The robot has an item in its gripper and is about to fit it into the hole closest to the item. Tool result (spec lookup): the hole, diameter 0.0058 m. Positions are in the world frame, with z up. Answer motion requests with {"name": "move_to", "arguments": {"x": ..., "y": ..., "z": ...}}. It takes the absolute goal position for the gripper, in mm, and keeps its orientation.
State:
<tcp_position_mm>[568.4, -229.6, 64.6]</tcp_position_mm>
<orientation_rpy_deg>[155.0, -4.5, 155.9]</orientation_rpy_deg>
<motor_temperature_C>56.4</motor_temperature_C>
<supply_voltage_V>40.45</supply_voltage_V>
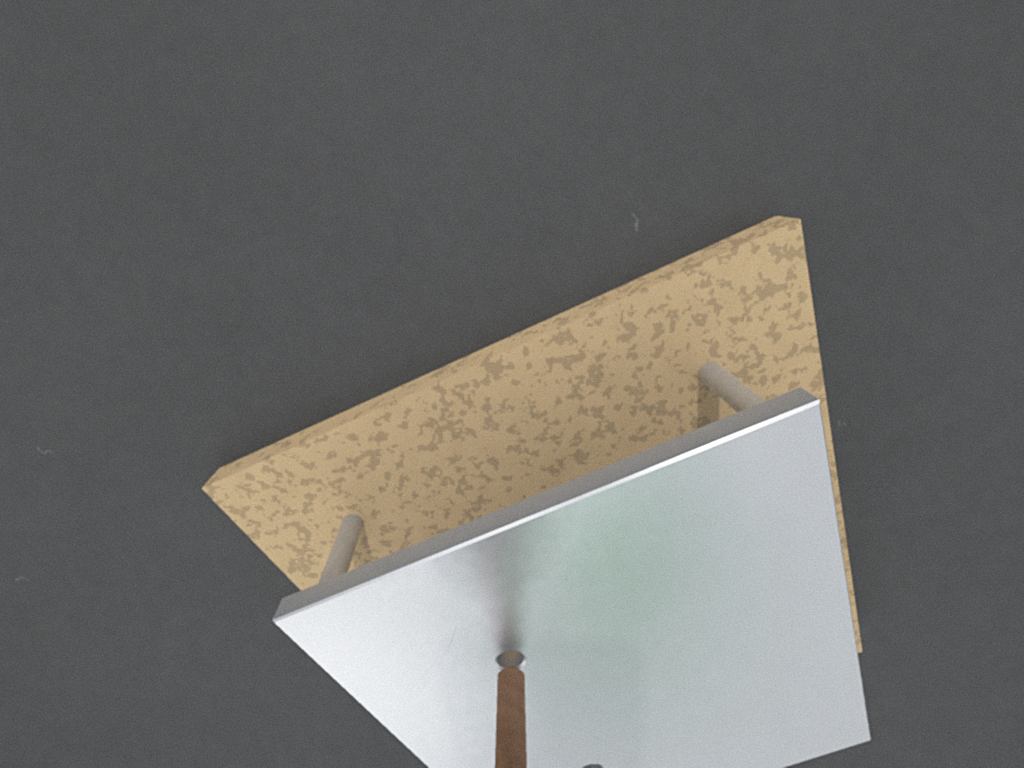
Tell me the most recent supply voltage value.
40.45 V
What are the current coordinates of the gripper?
[568.4, -229.6, 64.6]
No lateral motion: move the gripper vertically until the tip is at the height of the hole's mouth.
{"name": "move_to", "arguments": {"x": 568.4, "y": -229.6, "z": 62.4}}
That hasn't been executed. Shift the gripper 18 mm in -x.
{"name": "move_to", "arguments": {"x": 550.4, "y": -229.6, "z": 64.6}}
